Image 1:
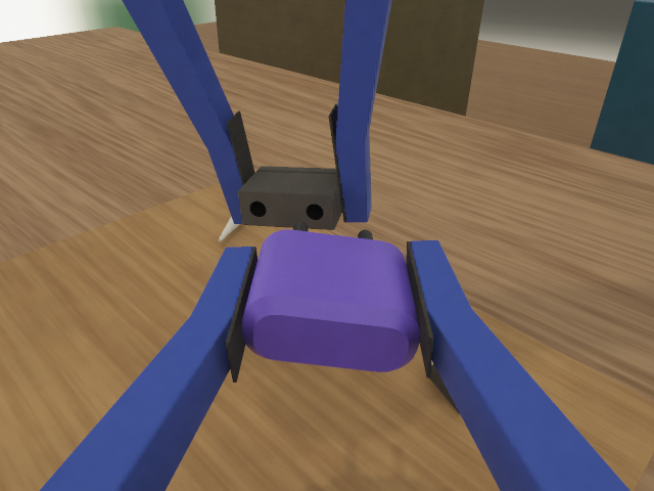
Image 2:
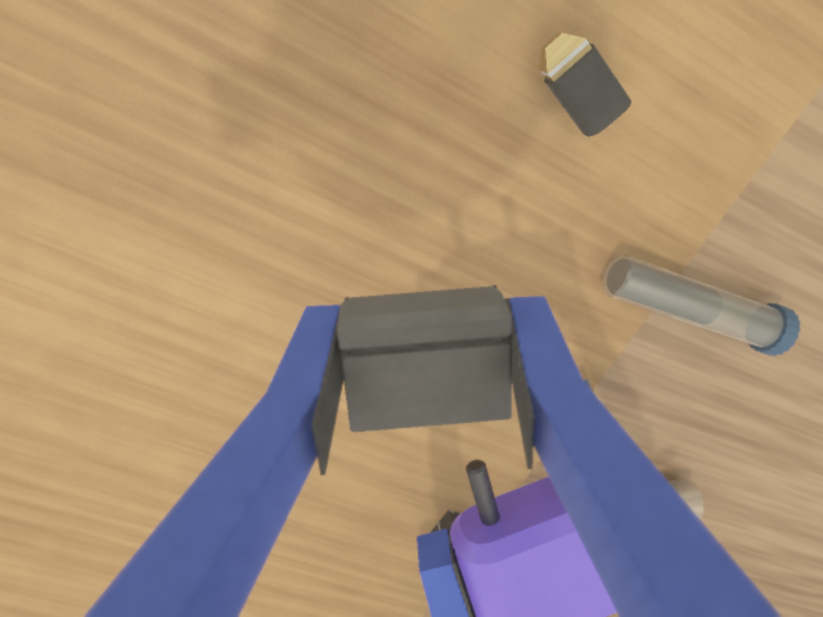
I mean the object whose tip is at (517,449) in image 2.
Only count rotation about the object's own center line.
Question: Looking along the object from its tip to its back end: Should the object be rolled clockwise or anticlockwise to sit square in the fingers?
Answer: clockwise
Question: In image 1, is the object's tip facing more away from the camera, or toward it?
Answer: away
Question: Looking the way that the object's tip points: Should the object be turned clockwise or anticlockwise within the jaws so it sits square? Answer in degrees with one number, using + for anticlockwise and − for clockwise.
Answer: 10.4
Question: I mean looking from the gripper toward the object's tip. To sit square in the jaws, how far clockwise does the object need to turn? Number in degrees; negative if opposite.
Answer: -10.4
